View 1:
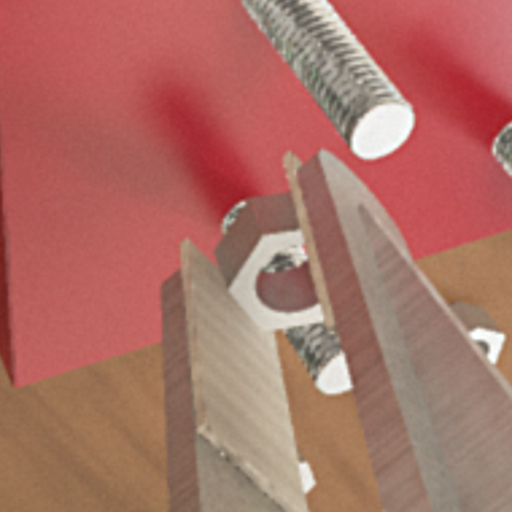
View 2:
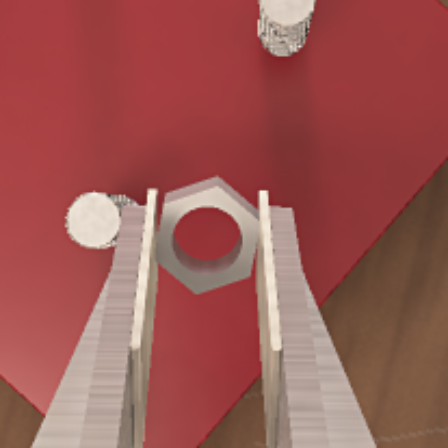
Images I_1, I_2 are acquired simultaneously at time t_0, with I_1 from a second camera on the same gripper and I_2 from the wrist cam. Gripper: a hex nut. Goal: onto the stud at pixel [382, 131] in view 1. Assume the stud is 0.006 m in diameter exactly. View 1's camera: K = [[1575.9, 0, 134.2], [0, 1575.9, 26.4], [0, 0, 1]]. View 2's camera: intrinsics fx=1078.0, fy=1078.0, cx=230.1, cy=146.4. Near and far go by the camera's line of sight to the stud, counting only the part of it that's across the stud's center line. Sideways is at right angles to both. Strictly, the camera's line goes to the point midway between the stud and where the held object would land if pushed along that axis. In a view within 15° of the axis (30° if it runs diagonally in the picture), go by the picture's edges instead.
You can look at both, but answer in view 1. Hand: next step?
Swing the hex nut's tail end 5 degrees right and 13 degrees to the far side, pivoting on its leading end. Shift the hex nut 12 mm right and 2 mm to the near side. Then slide it straight on.
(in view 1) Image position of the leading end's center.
[279, 238]
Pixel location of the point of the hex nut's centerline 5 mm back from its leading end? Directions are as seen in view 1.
[297, 278]
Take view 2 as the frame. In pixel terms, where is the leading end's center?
[207, 227]
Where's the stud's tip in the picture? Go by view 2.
[93, 220]
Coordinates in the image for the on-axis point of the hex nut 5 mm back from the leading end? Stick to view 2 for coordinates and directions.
[207, 240]
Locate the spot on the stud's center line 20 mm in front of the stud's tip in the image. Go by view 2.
[58, 221]
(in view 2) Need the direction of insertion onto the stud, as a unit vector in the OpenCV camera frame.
[0.02, 0.06, 1.00]
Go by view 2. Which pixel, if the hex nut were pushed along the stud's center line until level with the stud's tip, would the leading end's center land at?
[207, 227]
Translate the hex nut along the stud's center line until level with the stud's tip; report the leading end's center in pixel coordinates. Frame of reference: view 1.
[271, 226]
